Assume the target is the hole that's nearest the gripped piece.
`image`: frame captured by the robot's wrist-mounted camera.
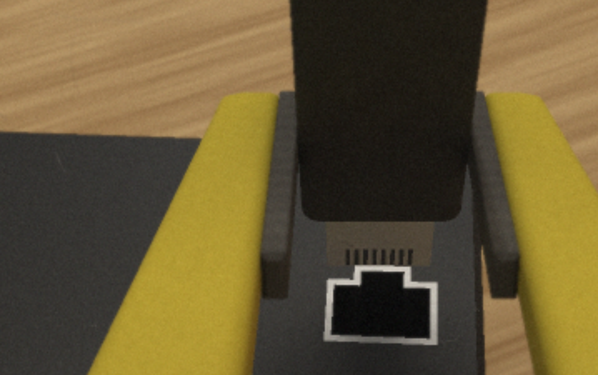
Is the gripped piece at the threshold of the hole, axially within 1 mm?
no
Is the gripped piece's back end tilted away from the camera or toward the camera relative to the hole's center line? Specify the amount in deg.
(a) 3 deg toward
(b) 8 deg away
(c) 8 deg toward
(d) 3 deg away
a
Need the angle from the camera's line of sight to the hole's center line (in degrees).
31 deg
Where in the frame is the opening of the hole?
(381, 311)
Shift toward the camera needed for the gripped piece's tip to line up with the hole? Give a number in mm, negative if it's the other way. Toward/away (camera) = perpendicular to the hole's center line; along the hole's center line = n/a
0.4
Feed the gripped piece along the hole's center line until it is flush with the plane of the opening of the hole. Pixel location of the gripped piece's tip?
(376, 308)
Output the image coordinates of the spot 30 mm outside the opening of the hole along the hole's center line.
(386, 163)
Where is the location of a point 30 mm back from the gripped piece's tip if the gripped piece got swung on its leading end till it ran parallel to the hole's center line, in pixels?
(383, 66)
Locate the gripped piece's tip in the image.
(378, 241)
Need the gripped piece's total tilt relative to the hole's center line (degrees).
3 deg
